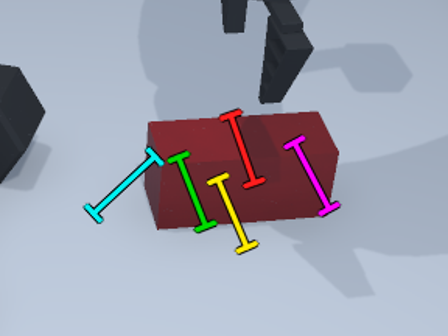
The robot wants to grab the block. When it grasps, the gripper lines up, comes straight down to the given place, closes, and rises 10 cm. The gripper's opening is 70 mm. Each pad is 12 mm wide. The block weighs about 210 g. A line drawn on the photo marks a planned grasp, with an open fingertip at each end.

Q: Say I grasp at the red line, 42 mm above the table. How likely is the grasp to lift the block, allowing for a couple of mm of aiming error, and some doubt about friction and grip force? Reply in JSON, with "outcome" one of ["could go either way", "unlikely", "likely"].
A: {"outcome": "likely"}
